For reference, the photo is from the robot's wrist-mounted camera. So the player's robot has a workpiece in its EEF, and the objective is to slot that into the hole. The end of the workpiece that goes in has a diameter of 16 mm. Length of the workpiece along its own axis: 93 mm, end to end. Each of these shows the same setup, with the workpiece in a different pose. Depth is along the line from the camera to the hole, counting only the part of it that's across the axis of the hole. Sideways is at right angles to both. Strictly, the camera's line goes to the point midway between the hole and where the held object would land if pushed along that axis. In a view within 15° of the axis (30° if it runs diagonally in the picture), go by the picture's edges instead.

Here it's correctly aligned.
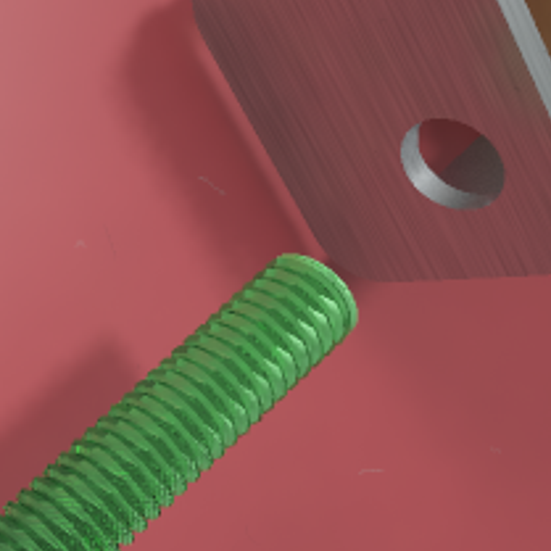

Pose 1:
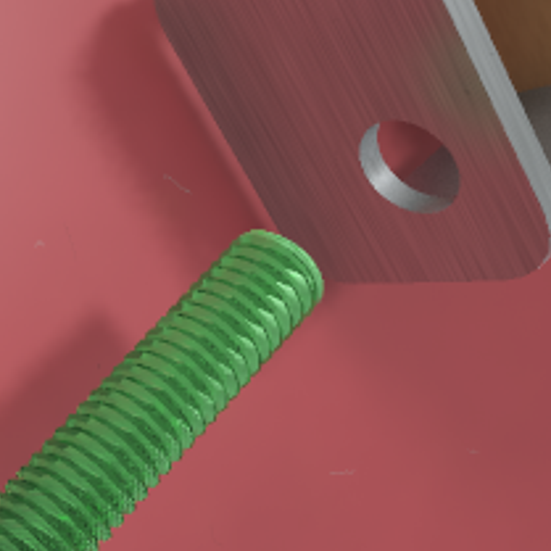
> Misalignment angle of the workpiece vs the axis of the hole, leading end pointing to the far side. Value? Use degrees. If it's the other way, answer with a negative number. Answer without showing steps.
+3
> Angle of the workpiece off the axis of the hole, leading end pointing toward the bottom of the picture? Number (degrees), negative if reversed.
-5
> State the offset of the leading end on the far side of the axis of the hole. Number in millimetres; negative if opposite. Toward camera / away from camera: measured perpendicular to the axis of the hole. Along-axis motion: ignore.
+3.0

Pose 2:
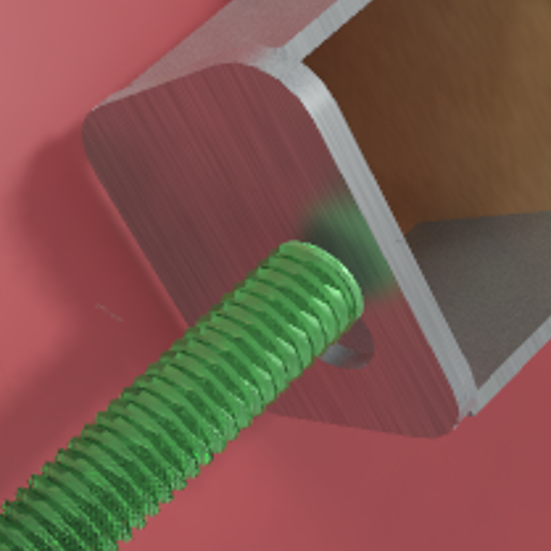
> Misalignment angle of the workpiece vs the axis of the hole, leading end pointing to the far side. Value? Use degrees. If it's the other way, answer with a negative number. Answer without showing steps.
-3
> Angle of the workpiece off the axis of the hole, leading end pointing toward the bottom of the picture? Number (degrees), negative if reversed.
0
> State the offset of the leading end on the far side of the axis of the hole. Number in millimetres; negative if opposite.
-11.4

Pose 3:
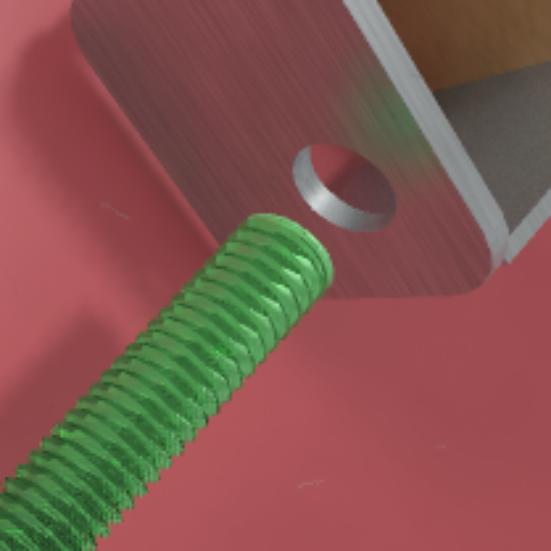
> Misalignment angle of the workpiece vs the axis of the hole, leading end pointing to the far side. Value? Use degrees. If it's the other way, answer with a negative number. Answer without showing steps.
0
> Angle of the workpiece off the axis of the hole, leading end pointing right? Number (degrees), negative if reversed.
0
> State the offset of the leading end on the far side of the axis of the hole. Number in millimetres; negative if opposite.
+0.2
